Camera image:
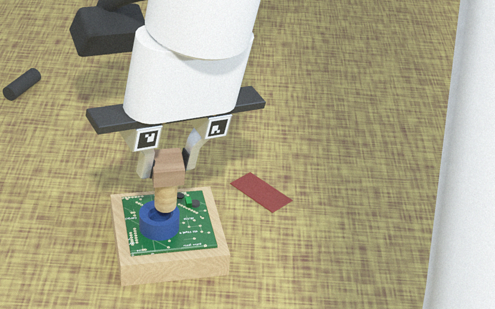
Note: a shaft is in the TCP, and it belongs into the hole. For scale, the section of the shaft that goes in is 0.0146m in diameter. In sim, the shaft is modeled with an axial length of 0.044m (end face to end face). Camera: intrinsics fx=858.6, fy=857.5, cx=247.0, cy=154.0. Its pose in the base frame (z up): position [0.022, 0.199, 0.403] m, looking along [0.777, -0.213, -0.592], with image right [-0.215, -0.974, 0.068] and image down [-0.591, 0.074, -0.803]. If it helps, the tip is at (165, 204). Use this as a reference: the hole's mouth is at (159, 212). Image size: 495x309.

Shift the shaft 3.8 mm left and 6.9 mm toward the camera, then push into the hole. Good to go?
No. Swing the shaft's tail end 11° away from the camera, pivoting on its tip. Then make that move, and guide it straight in.

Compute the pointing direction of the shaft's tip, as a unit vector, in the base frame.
[0.19, -0.01, -0.98]

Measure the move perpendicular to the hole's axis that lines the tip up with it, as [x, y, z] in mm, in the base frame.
[-6.2, 4.8, 0.0]

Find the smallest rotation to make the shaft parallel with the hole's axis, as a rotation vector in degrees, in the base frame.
[0, 11, 0]

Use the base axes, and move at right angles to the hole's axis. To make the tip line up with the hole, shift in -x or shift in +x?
-x

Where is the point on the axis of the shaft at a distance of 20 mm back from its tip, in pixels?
(166, 184)

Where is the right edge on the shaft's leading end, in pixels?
(176, 204)

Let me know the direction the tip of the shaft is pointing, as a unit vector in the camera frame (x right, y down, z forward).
[-0.10, 0.68, 0.73]

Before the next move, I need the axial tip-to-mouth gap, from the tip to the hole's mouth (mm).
1.5

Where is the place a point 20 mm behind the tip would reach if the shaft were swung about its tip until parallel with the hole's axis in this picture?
(165, 180)
